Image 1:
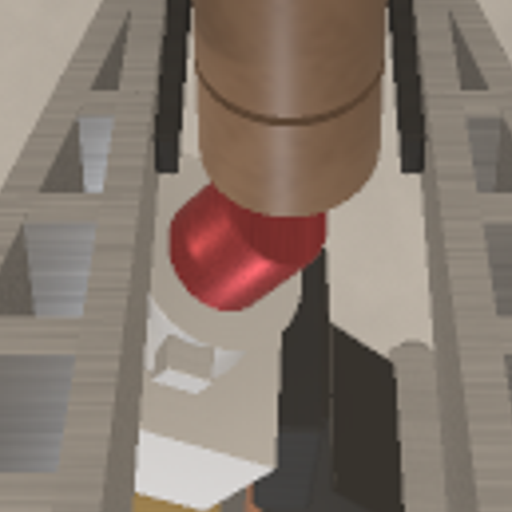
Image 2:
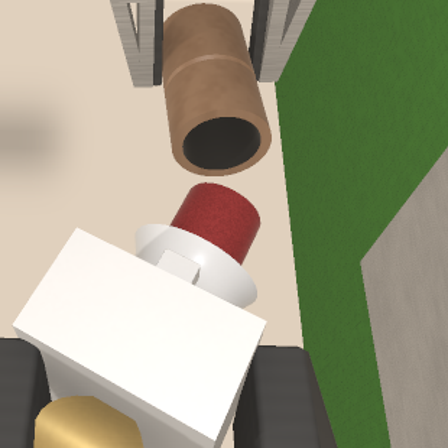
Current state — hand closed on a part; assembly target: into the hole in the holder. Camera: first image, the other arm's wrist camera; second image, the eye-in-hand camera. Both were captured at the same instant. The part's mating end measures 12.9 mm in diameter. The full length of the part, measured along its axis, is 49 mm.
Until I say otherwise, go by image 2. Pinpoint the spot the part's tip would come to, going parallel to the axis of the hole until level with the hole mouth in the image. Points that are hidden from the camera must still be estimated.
[214, 150]

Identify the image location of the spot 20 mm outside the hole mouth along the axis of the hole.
[241, 239]

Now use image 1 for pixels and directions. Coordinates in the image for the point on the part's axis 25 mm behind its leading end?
[161, 298]

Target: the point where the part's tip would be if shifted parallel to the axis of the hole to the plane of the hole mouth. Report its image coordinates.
[278, 128]

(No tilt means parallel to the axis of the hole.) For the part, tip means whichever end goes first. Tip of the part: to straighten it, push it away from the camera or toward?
Away

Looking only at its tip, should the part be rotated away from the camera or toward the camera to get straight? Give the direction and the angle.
Away from the camera, 9°

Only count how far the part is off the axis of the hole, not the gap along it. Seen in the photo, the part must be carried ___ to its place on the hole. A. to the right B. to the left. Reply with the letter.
A

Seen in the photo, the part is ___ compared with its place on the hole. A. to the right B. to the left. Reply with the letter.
B

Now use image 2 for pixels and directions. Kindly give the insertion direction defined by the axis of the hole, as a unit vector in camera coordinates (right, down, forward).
[-0.06, -0.69, 0.72]

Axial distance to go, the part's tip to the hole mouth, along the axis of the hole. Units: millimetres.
12 mm

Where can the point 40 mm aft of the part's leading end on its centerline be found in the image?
[102, 440]

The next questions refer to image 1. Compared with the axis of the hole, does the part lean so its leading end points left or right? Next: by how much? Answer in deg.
right, 32 deg

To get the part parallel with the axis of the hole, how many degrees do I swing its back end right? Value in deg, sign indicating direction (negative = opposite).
32

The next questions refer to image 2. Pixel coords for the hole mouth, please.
[221, 144]

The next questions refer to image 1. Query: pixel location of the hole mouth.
[289, 141]

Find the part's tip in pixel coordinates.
[278, 207]

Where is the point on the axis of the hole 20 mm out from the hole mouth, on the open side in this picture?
[289, 263]

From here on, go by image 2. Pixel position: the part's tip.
[225, 206]

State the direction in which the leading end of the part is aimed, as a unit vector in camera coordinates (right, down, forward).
[0.48, -0.70, 0.53]

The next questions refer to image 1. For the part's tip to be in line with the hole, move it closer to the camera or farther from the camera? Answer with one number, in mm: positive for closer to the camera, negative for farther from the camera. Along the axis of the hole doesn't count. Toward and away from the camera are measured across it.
2

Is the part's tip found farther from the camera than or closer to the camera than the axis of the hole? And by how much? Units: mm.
farther, 2 mm

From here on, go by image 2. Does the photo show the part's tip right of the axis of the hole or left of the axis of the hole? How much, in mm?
left, 1 mm
